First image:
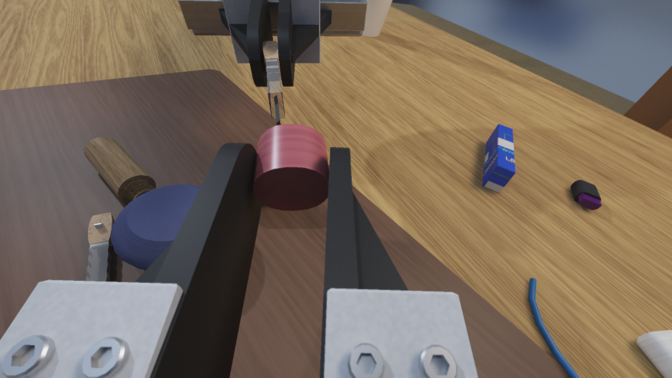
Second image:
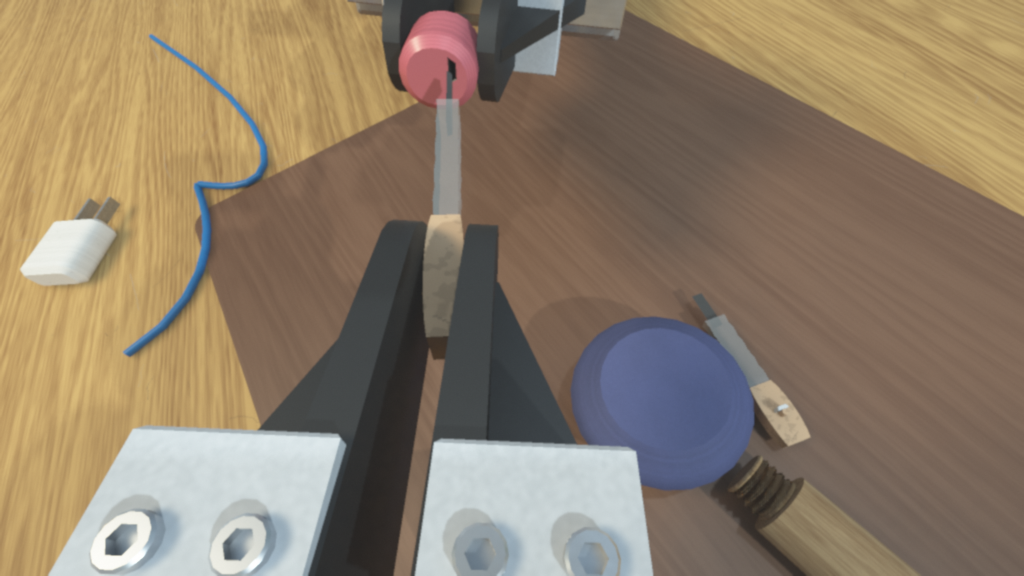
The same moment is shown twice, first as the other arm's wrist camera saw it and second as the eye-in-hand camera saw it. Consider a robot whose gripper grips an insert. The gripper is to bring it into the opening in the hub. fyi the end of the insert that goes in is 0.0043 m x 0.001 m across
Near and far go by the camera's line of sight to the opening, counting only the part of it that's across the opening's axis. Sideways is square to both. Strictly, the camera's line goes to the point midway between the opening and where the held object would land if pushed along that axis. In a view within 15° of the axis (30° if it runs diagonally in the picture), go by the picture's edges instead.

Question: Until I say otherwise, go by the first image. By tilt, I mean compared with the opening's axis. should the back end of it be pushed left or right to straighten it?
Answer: right

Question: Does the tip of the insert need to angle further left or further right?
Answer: Further left

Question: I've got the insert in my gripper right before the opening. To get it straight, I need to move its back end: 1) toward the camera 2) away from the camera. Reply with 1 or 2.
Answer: 1

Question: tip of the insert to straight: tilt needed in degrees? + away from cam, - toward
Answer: +10°
